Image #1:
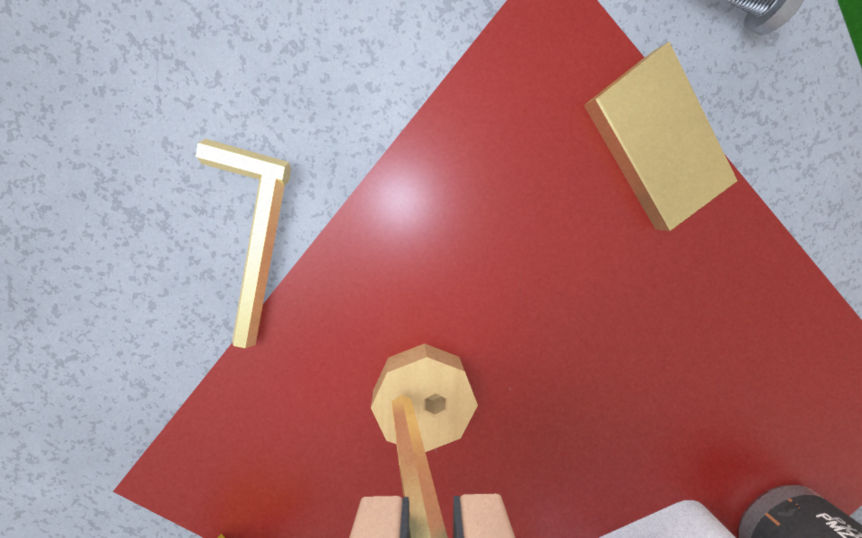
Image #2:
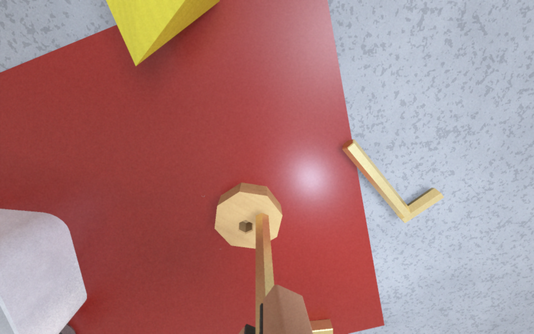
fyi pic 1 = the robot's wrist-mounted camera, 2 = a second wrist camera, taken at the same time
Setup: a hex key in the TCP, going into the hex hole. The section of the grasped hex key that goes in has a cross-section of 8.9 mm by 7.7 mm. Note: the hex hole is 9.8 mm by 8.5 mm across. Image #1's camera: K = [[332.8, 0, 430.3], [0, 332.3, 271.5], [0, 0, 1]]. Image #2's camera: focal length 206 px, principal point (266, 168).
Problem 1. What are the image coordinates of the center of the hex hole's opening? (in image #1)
(435, 405)
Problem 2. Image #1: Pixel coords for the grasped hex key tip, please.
(401, 404)
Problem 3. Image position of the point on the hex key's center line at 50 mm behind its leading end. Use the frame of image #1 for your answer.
(422, 510)
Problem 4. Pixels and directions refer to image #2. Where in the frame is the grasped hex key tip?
(262, 217)
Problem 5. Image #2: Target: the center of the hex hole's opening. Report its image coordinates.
(245, 227)
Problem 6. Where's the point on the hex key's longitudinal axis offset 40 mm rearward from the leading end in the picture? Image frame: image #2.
(264, 282)
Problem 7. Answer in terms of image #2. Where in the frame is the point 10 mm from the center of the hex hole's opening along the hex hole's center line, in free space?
(244, 237)
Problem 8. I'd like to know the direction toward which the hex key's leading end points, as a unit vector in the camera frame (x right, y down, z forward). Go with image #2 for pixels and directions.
[-0.05, -0.48, 0.87]
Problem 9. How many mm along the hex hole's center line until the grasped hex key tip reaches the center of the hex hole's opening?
4 mm
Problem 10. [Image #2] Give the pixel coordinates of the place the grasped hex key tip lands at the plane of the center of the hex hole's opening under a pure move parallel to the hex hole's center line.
(261, 213)
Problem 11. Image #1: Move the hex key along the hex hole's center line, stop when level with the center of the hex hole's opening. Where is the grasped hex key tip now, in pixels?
(401, 398)
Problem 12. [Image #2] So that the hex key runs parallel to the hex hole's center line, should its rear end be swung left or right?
left
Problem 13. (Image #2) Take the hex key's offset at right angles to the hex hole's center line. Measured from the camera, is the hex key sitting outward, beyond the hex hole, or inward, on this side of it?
Inward
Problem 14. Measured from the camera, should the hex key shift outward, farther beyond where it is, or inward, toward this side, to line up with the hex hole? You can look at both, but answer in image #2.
Outward
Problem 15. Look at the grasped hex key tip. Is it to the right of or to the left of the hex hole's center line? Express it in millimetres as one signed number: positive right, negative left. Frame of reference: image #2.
+10
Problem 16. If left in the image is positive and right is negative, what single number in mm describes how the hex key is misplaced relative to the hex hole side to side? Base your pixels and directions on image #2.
-10 mm
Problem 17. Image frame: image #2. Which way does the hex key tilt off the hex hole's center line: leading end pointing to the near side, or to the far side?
near side
